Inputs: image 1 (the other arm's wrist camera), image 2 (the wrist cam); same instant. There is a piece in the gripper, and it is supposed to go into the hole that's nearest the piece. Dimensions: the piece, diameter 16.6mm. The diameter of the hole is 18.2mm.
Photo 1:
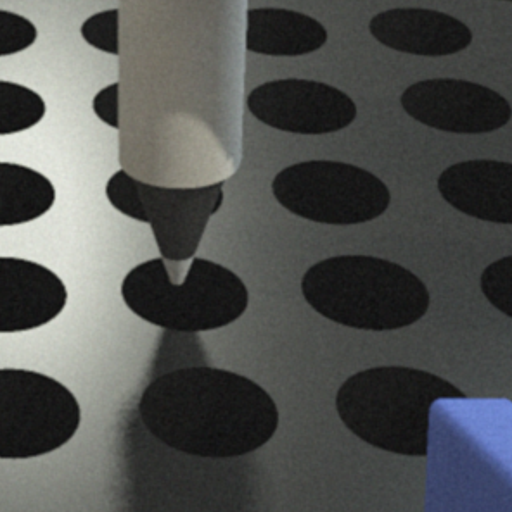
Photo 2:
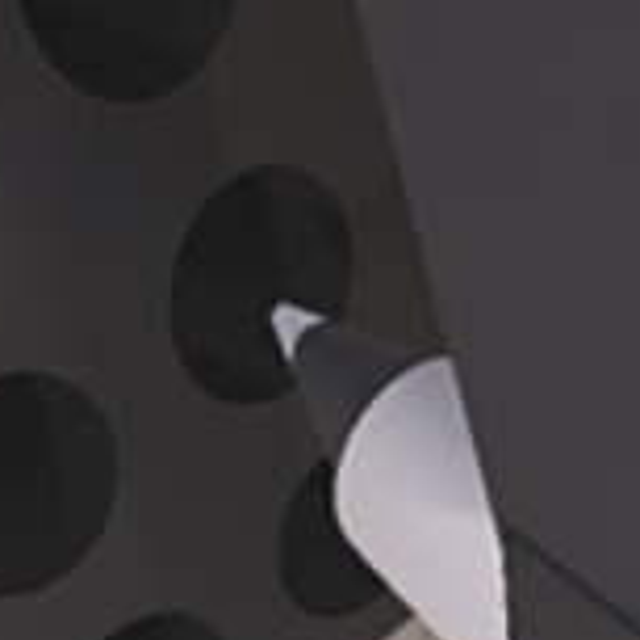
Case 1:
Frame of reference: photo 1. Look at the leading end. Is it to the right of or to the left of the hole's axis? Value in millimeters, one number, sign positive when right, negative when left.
-1.2
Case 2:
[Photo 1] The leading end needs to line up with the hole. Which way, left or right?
right
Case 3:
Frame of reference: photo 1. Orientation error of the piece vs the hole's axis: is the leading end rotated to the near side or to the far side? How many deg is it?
4 degrees to the near side
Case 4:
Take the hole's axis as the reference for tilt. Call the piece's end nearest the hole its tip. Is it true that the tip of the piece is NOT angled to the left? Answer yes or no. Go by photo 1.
yes
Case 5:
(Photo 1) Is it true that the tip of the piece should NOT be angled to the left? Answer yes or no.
no
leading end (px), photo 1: [177, 281]
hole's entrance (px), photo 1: [184, 292]
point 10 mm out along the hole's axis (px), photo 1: [190, 235]
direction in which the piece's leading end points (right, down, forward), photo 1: [0.05, 0.85, 0.53]
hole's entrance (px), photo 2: [263, 290]
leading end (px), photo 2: [282, 315]
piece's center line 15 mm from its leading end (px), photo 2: [388, 425]
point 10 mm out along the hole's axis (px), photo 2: [339, 350]
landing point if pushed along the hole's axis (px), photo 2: [268, 304]
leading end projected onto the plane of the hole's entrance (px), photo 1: [175, 292]
